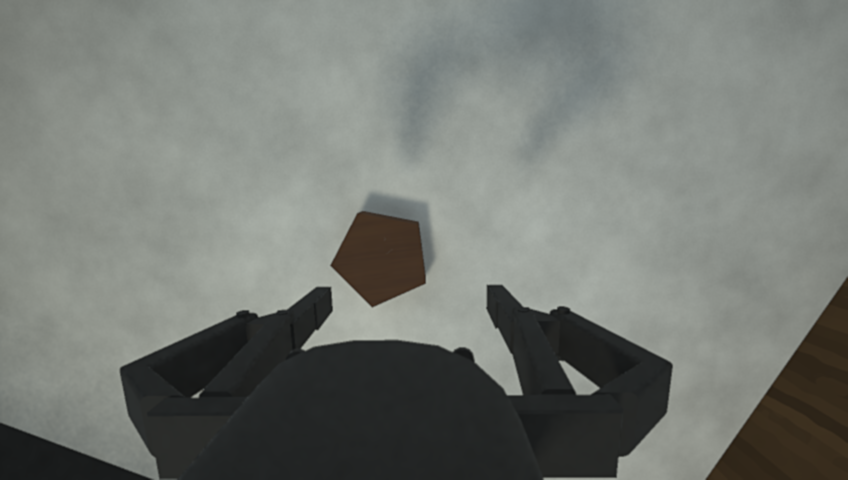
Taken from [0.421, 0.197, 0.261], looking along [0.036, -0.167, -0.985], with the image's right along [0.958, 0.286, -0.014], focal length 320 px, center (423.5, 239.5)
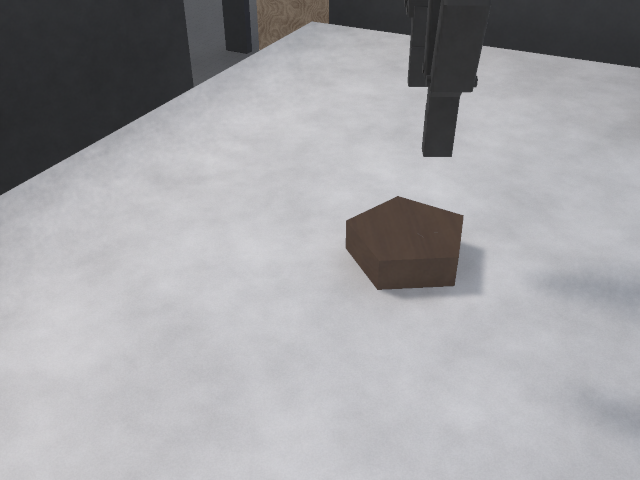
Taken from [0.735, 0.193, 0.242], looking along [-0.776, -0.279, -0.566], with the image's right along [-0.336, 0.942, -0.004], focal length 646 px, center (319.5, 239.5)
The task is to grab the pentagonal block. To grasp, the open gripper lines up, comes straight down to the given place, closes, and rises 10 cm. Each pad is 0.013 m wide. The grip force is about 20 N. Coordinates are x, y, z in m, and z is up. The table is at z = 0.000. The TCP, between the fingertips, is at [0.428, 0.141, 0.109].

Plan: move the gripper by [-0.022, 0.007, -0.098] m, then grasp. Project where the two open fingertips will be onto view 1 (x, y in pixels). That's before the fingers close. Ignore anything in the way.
[344, 239] and [441, 238]

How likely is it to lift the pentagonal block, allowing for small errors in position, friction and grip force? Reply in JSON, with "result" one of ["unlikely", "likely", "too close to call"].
{"result": "too close to call"}

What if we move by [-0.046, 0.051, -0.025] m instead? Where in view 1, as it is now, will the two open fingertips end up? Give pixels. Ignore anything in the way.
[287, 174] and [427, 171]

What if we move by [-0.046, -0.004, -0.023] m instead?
[265, 268] and [400, 266]
